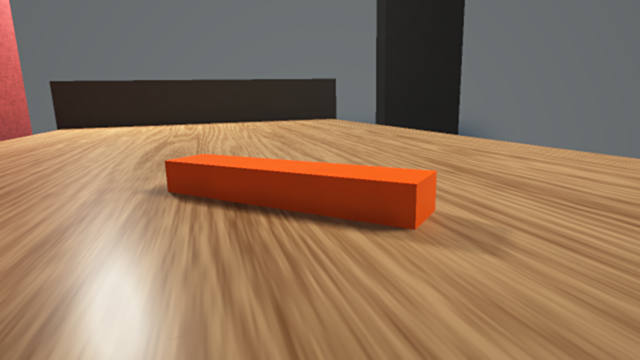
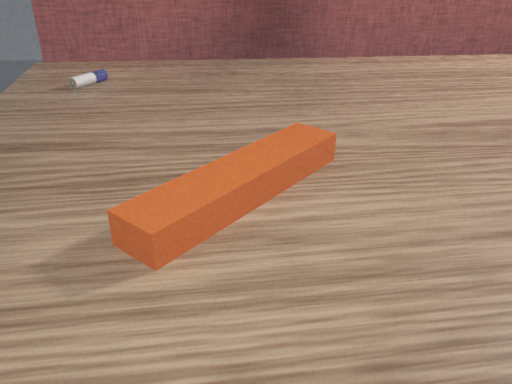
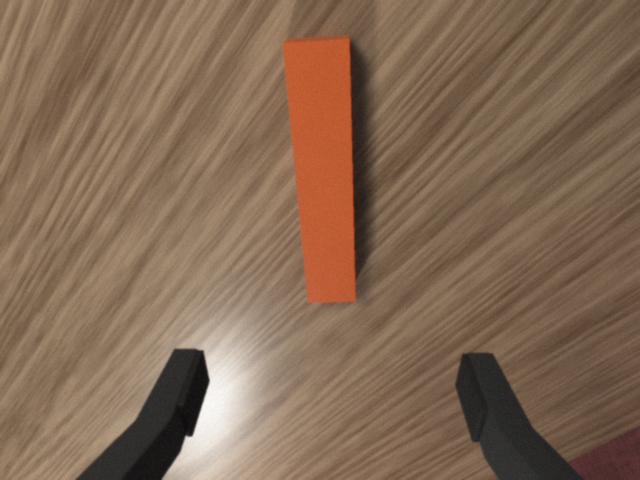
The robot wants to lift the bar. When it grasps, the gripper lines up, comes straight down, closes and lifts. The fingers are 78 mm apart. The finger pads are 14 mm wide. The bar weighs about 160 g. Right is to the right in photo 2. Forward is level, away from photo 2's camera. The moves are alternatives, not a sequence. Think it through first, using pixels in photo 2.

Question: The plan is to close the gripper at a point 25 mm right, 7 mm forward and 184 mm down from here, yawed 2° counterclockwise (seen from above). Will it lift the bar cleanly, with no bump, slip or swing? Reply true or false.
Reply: Open fingertips: [212, 165] and [299, 200]
Their height above the table: 14 mm
Way in: clear.
The fingers overlap it by 10 mm from their tips.
Width at the pads: 38 mm
Once gripped, the pads press on it head-on.
Weight: about 160 g
Center of mass: [242, 180], 1 mm horizontally from the middle of where it's gripped
The pads can hold that.
Answer: true

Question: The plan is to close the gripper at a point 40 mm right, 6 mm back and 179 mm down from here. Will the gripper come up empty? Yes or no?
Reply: Open fingertips: [231, 167] and [323, 205]
Their height above the table: 18 mm
Way in: a finger hits the bar at [223, 163].
Answer: Yes

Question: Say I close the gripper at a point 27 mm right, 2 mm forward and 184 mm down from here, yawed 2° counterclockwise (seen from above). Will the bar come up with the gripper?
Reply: Open fingertips: [214, 169] and [302, 204]
Their height above the table: 13 mm
Way in: clear.
The fingers overlap it by 11 mm from their tips.
Width at the pads: 37 mm
Once gripped, the pads press on it head-on.
Weight: about 160 g
Center of mass: [242, 180], 2 mm horizontally from the middle of where it's gripped
The pads can hold that.
Answer: Yes.

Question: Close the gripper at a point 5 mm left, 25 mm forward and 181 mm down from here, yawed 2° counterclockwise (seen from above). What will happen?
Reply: Open fingertips: [174, 151] and [252, 182]
Their height above the table: 17 mm
Way in: a finger hits the bar at [260, 170].
Answer: A finger hits the bar on the way in.

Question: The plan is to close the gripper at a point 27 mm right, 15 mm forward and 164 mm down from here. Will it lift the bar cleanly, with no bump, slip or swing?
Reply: Open fingertips: [215, 135] and [301, 167]
Their height above the table: 33 mm
Way in: clear.
Between the pads: nothing. They close 10 mm short of it.
Answer: No

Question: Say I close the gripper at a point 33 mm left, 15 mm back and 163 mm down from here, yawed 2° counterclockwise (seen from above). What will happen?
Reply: Open fingertips: [121, 150] and [203, 186]
Their height above the table: 34 mm
Way in: clear.
Between the pads: nothing. They close 10 mm short of it.
Answer: The fingers miss it, and close on air.
